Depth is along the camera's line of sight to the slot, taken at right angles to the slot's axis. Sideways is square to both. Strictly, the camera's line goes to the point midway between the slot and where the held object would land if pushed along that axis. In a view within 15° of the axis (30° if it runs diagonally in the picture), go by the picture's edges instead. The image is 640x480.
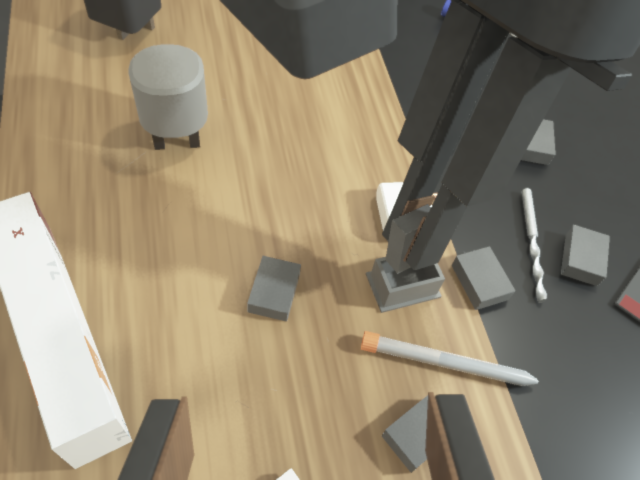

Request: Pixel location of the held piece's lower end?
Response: (408, 258)

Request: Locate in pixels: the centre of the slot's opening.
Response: (410, 268)

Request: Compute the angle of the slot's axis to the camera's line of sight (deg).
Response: 33°

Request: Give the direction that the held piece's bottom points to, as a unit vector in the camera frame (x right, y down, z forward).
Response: [-0.03, 0.66, 0.75]

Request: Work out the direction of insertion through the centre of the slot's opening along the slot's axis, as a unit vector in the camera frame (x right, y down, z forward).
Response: [-0.09, 0.54, 0.84]

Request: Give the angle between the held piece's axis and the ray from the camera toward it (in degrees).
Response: 41°

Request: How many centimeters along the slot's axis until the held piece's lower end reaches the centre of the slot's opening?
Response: 1.2 cm

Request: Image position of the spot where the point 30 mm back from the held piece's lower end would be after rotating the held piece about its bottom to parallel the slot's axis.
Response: (421, 227)

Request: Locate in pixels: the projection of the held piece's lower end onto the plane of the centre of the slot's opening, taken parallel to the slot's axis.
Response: (403, 270)

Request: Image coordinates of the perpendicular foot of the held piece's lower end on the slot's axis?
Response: (415, 257)

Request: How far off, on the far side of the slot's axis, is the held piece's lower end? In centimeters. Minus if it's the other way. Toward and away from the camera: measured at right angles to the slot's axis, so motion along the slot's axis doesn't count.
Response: -0.2

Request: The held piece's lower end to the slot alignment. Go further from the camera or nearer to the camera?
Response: Further

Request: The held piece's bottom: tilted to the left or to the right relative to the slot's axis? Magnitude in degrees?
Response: Right, 7°

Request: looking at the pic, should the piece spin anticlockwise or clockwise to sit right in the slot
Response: clockwise

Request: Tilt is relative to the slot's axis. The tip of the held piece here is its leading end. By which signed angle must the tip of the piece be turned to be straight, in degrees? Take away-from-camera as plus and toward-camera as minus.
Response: +7°

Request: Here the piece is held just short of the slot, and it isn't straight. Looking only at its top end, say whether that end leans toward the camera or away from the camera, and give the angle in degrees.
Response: Away from the camera, 7°
